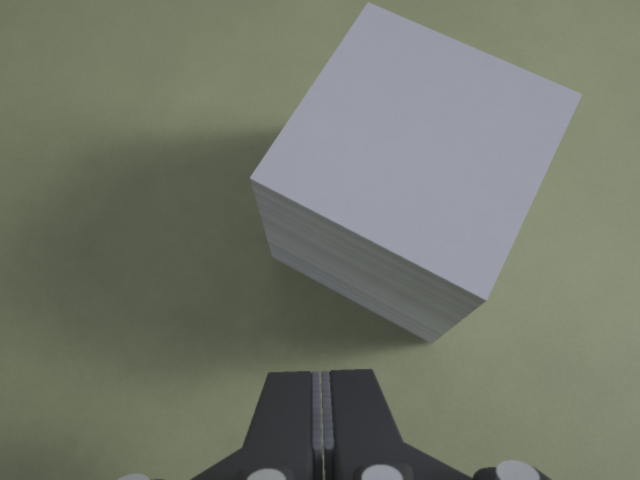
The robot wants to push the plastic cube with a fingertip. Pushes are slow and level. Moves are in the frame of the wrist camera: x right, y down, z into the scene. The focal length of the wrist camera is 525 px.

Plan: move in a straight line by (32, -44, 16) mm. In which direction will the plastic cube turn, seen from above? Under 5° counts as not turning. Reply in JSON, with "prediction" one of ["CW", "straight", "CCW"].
{"prediction": "CCW"}

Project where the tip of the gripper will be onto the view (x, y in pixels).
(480, 181)

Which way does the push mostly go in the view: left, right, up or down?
up
